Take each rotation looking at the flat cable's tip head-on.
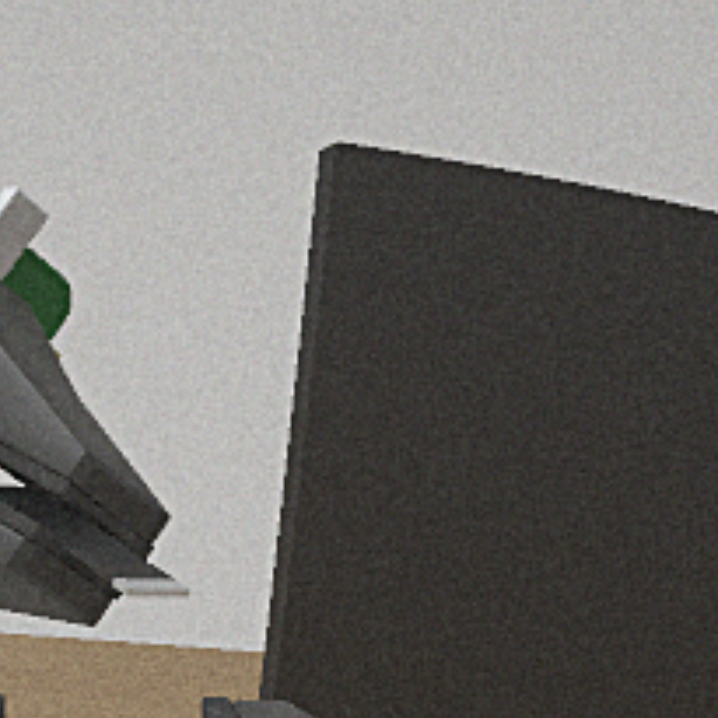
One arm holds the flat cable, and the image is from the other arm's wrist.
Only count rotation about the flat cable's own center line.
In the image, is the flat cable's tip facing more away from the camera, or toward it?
Toward
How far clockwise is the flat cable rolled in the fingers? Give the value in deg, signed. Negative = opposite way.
-31
